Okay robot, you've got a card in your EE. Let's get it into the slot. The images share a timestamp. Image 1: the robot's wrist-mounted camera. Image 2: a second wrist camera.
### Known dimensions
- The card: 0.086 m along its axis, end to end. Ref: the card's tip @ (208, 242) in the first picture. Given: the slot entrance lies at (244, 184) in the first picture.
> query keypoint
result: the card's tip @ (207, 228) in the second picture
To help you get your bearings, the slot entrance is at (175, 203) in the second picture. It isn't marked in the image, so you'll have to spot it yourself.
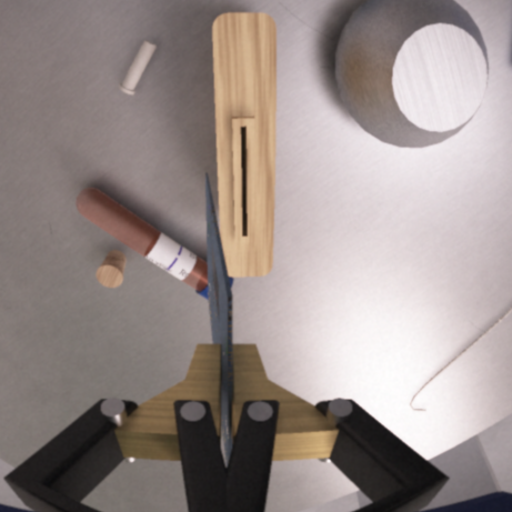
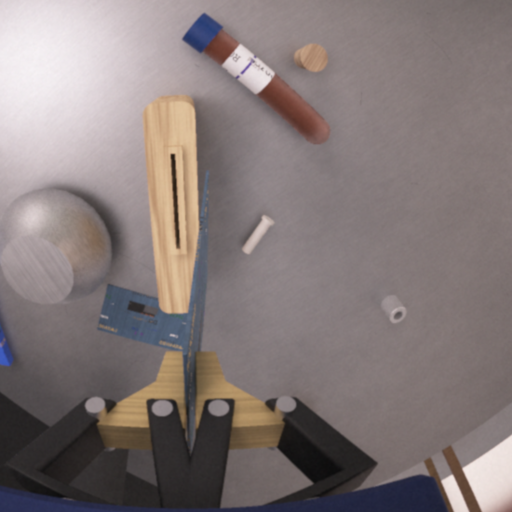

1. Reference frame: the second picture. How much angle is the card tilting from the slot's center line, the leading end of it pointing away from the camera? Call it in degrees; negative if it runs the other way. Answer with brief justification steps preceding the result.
Leading end at (207, 228)
50 mm back along its center line: (198, 314)
If it were straight, that would be at (213, 298)
The difference has a component of 17.4 px further from the camera
At about 2.56 px/mm, that's 17.4 / 2.56 = 6.8 mm
Its rear end leans asin(6.8 / 50) = 8° that way, so its leading end points nearer to the camera
Answer: -8
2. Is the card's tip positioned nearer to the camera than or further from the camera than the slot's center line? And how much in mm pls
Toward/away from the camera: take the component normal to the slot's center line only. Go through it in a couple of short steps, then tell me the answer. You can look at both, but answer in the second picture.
The second picture: leading end at (207, 228), slot at (175, 203)
The first picture: leading end at (208, 242), slot at (244, 184)
Let g be the gap along the axis, d the offset away from the second picture's camera, and s the offset to the right in the second picture
s ≈ 15.1 mm
In the second picture it looks 9.1 mm out along the axis: 0.36 g + 0.93 d - 0.1 s = 9.1
In the first picture it looks 20.3 mm out along the axis: 0.4 g - 0.91 d - 0.11 s = 20.3
Solving: g = 43.0 mm, d = -5.2 mm
Answer: nearer, 5.2 mm
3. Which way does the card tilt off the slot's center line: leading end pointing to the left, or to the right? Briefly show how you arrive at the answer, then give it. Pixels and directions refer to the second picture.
Leading end at (207, 228)
50 mm back along its center line: (198, 314)
If it were straight, that would be at (213, 298)
The difference has a component of 14.3 px to the left
At about 3.25 px/mm, that's 14.3 / 3.25 = 4.4 mm
Its rear end leans asin(4.4 / 50) = 5° that way, so its leading end points to the right
Answer: right
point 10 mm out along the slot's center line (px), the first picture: (245, 193)
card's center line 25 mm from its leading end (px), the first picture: (211, 273)
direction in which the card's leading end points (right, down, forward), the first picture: [-0.09, -0.33, 0.94]
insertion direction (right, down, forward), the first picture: [0.00, -0.45, 0.89]
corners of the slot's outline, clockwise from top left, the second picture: (170, 153), (175, 153), (180, 248), (175, 249)
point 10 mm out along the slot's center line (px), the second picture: (174, 210)
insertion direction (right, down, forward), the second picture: [0.00, -0.45, 0.89]
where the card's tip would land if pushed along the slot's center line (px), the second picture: (203, 194)
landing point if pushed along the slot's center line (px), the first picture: (211, 194)
